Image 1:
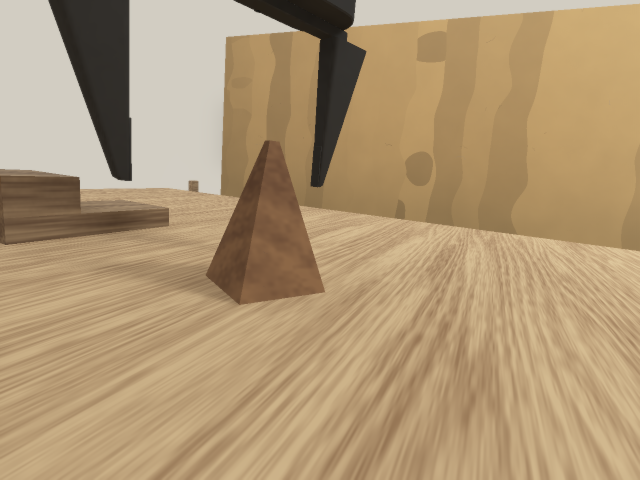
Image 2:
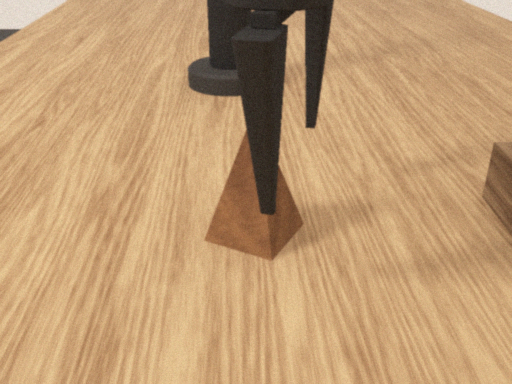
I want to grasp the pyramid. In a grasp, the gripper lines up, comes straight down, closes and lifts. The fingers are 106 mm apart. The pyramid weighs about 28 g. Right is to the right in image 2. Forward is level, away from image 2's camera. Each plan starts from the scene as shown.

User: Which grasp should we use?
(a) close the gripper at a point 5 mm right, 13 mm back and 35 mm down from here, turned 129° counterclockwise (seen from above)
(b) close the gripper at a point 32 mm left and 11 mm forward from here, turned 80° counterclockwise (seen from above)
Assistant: (b)

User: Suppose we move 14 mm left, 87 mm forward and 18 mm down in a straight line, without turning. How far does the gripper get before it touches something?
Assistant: About 45 mm

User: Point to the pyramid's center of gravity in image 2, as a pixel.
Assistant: (255, 203)

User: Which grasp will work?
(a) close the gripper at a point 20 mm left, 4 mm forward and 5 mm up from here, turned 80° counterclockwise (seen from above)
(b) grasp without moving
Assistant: (a)

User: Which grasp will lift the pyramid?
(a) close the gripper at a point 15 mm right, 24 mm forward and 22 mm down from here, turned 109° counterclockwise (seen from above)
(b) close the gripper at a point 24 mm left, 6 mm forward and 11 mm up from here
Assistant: (b)

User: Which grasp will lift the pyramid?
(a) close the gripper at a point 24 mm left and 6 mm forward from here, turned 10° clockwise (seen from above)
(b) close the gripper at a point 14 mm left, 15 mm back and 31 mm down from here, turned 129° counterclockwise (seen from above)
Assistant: (a)

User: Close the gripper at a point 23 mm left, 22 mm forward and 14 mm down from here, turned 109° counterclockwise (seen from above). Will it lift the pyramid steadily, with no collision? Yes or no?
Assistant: No

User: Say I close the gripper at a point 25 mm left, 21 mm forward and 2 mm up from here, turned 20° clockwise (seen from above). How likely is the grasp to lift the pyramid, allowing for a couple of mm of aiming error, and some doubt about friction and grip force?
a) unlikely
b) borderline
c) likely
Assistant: a

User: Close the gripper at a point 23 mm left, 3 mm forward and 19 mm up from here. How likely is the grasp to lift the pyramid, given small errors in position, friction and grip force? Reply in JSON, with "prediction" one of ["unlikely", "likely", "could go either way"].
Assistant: {"prediction": "could go either way"}
